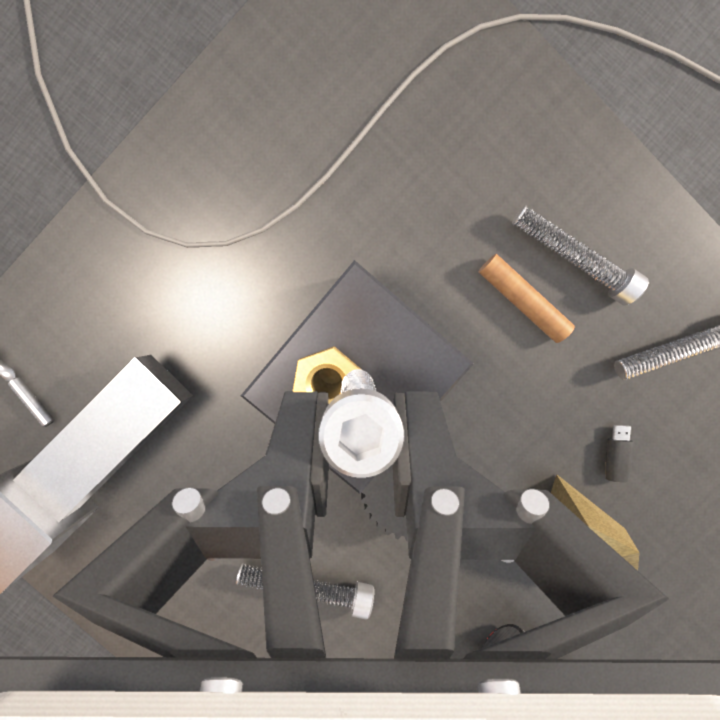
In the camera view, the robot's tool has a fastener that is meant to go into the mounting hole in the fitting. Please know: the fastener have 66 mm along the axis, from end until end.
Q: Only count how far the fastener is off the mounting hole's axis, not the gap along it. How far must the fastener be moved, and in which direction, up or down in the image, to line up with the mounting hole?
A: 2 mm down
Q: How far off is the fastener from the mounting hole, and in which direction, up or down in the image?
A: 2 mm up
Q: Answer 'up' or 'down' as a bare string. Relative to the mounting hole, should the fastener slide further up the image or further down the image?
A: down
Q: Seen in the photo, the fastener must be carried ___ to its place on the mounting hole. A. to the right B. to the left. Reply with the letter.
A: B
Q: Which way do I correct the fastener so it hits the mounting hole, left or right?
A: left
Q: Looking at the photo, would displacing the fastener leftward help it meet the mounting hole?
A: Yes
